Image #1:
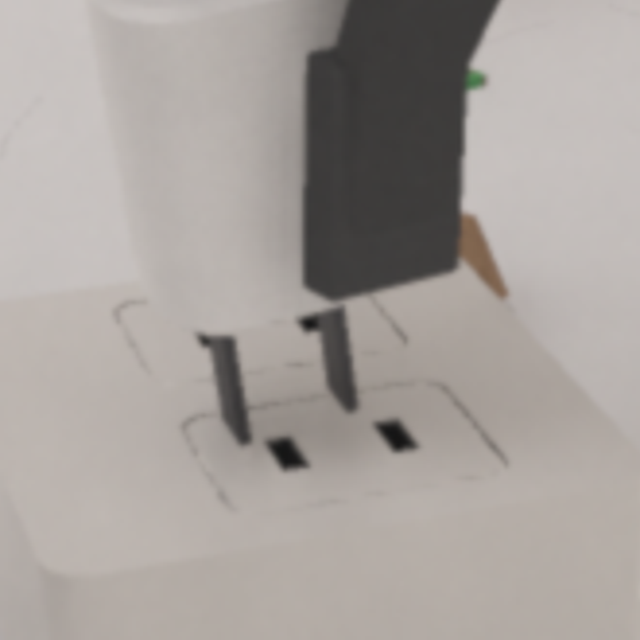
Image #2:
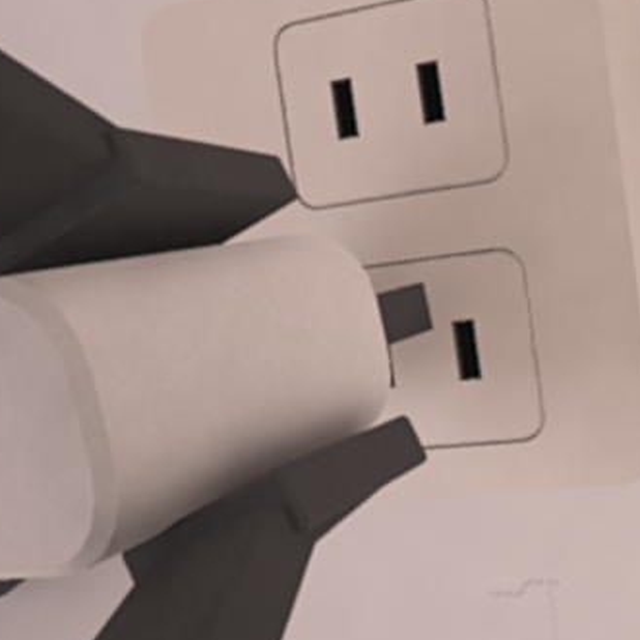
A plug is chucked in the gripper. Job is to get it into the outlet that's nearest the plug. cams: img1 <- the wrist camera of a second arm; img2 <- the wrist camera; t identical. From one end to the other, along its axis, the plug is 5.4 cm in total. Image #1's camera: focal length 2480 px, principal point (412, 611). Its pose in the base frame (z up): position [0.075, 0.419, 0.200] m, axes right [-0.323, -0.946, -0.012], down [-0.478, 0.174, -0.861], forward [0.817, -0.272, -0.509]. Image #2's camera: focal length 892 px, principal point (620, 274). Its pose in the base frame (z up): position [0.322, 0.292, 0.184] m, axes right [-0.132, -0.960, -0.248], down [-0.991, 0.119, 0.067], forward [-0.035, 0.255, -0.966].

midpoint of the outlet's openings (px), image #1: (341, 444)
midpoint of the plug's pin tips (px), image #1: (291, 417)
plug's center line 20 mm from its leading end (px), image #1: (266, 258)
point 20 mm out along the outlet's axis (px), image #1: (336, 275)
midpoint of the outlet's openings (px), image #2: (423, 354)
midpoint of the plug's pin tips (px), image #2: (385, 312)
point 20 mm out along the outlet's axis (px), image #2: (340, 382)
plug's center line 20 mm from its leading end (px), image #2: (279, 345)
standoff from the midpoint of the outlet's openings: 1 mm
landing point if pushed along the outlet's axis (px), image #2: (389, 311)
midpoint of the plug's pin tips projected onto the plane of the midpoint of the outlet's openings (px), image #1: (291, 426)
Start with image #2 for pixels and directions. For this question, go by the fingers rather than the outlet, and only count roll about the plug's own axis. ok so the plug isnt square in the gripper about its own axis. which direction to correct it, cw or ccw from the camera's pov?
ccw
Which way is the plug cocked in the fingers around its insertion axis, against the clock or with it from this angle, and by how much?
With the clock, 18°
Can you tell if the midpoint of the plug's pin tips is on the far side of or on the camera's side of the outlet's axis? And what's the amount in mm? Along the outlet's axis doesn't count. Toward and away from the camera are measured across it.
3 mm to the far side
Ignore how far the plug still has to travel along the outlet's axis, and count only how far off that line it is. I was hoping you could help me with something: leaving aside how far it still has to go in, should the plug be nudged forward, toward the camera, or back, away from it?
forward
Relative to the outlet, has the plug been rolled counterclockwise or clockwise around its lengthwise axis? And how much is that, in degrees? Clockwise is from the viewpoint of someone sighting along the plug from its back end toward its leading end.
3° counterclockwise
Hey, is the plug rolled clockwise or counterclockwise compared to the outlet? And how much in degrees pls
3° counterclockwise
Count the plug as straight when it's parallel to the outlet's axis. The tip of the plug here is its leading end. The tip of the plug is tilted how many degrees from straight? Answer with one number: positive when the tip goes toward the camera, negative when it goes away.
+7°
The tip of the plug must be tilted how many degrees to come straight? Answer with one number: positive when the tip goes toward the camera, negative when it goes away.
-7°
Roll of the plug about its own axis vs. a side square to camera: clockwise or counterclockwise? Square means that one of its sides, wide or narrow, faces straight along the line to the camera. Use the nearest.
clockwise
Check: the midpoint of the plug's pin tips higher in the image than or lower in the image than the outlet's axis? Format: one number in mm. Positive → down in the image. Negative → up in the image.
-7
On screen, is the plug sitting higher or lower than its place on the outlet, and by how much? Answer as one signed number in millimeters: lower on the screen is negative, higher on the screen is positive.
+7 mm
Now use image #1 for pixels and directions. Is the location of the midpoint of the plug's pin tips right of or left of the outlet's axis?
left
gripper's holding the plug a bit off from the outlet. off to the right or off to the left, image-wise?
to the left
